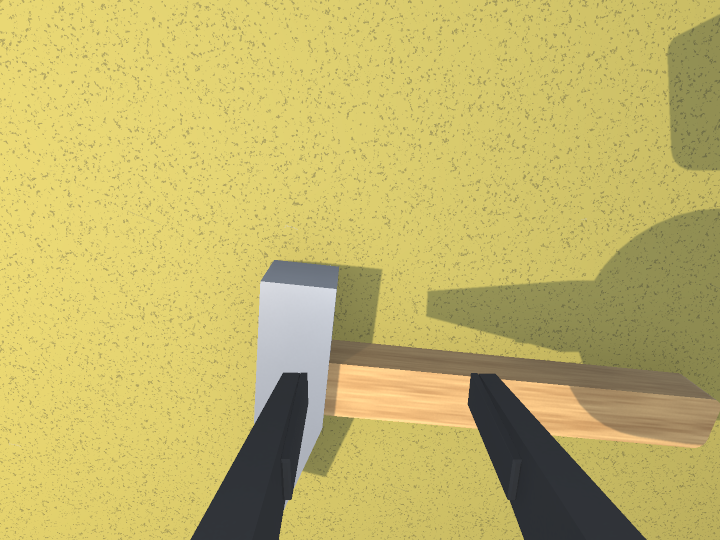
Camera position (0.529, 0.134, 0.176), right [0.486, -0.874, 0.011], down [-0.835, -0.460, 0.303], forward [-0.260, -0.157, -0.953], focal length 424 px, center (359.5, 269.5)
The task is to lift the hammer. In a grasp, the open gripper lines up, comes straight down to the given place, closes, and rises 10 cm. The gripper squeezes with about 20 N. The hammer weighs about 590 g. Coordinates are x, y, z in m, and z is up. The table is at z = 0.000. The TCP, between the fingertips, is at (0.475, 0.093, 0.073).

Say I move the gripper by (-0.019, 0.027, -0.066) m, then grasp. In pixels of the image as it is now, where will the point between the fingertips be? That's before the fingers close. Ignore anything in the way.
(301, 309)

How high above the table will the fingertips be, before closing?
0.007 m

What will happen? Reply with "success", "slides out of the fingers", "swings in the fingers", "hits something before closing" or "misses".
success

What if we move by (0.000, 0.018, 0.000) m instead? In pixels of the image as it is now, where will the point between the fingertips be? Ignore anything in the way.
(332, 361)

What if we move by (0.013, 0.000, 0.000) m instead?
(412, 352)

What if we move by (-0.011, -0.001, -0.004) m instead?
(370, 410)

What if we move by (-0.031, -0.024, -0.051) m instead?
(391, 399)
